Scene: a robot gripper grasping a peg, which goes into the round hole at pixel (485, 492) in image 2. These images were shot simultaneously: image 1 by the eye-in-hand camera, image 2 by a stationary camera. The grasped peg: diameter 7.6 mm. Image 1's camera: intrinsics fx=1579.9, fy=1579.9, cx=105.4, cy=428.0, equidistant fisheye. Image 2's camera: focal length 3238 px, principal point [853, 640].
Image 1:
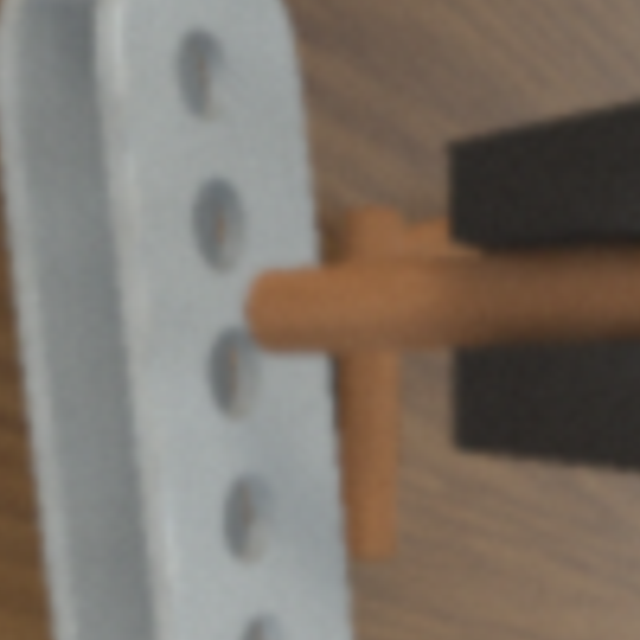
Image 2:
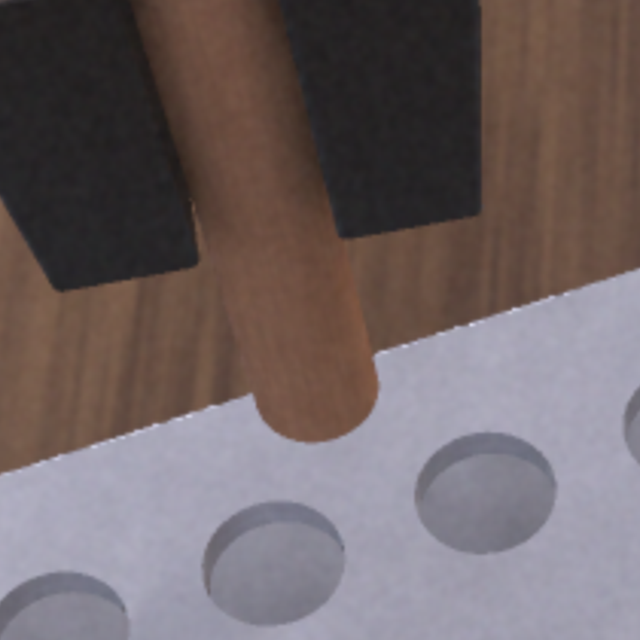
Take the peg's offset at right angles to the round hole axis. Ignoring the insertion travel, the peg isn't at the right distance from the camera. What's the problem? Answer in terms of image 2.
It's too far from the camera.
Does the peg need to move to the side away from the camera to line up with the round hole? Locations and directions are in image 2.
No
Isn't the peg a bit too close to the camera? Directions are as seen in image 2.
No
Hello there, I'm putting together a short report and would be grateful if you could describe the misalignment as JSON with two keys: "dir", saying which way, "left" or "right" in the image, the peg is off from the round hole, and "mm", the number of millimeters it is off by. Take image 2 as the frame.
{"dir": "left", "mm": 8.6}
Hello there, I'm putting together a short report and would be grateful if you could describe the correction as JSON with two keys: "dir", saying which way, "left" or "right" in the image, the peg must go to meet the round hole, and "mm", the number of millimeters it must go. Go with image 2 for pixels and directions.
{"dir": "right", "mm": 8.6}
